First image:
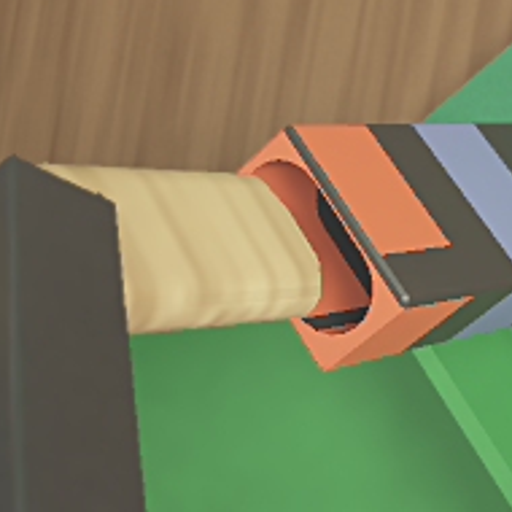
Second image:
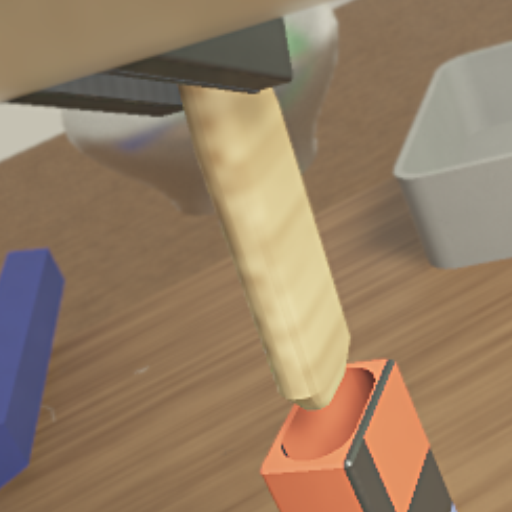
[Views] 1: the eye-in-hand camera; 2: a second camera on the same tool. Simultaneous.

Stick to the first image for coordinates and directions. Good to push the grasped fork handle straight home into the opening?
Not yet. Swing the grasped fork handle's back end 2° toward the bottom of the picture and 5° to the far side, pivoting on its leading end. Then slide it straight in.

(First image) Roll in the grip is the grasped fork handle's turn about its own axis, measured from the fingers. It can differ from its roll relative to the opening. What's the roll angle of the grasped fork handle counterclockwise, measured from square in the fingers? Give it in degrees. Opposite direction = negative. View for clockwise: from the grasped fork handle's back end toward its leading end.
1

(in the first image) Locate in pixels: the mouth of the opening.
(304, 245)

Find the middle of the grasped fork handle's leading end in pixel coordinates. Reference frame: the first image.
(288, 243)

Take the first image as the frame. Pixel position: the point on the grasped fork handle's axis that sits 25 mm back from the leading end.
(142, 247)

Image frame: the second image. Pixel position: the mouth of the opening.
(329, 411)

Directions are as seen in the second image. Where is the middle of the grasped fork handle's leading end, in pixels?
(323, 388)

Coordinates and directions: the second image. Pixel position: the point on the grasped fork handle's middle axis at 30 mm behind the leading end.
(253, 174)

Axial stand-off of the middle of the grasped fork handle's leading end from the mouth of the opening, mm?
3.5 mm

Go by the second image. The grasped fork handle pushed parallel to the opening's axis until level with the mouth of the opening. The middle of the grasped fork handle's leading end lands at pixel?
(333, 411)

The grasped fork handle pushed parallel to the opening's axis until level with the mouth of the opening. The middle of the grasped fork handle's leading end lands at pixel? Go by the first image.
(308, 241)

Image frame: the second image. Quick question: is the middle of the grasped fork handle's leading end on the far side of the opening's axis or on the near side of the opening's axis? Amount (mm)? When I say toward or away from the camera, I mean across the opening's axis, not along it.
Near side, 0.3 mm
